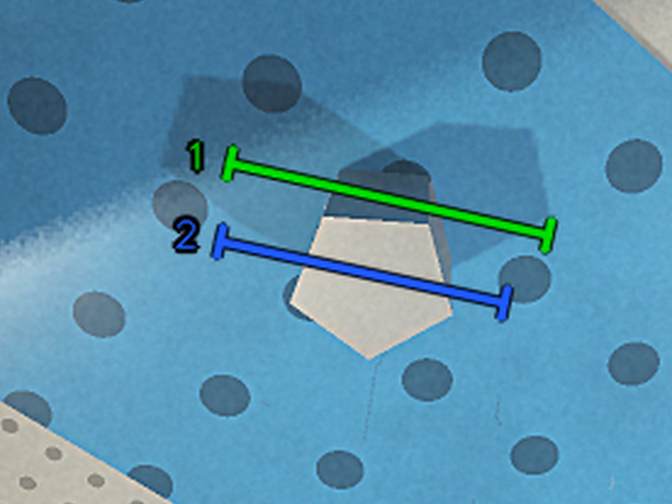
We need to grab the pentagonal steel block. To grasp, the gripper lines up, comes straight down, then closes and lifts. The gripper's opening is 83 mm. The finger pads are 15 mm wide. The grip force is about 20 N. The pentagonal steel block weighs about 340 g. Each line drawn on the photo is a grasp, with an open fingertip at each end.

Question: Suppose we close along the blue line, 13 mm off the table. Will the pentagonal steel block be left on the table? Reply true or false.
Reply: false
